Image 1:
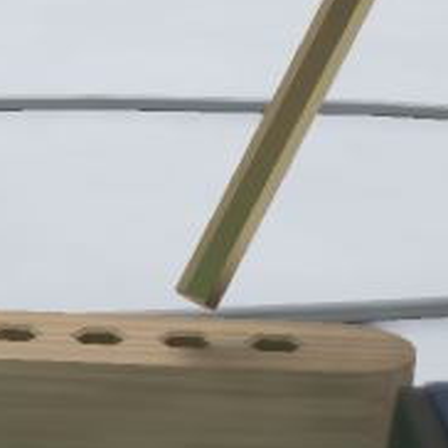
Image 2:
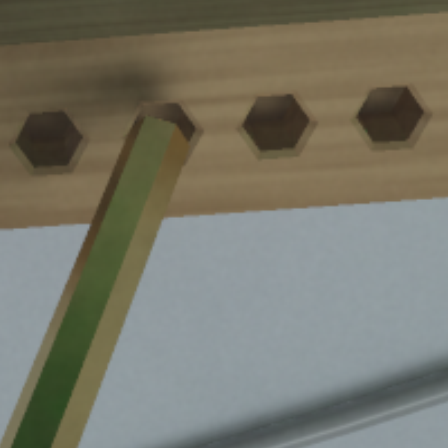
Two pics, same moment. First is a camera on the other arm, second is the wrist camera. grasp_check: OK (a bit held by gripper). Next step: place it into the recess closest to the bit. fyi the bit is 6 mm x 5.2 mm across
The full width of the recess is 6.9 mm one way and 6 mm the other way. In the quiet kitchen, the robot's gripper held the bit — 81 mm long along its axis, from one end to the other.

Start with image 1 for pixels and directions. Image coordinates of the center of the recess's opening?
(186, 339)
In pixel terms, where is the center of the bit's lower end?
(194, 301)
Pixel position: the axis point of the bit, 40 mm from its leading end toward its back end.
(337, 22)
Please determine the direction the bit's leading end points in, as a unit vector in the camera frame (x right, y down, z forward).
[-0.45, 0.89, 0.05]
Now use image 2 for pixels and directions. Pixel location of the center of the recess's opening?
(162, 133)
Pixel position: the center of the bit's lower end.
(161, 134)
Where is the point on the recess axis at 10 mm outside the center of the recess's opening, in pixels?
(175, 181)
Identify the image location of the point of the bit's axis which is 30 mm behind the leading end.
(55, 402)
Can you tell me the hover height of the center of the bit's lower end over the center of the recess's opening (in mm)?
6.2 mm
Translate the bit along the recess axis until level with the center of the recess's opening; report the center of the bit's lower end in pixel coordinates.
(153, 106)
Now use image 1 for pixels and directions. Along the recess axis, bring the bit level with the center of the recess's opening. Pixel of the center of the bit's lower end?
(192, 346)
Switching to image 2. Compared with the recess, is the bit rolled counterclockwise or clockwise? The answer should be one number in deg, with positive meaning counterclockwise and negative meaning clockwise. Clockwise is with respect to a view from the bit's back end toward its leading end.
-7
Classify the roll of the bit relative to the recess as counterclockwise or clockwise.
clockwise
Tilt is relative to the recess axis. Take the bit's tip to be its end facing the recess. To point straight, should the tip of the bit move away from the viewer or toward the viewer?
away
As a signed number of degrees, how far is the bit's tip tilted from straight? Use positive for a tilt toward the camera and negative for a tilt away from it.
+19°
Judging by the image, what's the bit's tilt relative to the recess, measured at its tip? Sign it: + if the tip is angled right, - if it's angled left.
28°
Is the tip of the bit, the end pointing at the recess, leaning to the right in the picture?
Yes
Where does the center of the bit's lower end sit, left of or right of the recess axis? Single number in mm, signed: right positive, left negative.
-0.2
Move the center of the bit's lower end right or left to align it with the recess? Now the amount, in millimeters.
right, 0.2 mm
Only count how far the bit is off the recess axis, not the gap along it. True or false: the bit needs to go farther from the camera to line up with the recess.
True
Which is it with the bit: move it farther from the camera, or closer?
Move it farther from the camera, 3.1 mm.
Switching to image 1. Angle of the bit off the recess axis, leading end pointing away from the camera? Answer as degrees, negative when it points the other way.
-23
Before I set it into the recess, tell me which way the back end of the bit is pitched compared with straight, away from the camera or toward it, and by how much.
Away from the camera by 23°
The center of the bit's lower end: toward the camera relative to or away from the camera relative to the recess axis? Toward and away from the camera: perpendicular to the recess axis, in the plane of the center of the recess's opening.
toward
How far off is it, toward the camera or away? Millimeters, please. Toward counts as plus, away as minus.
+3.1 mm
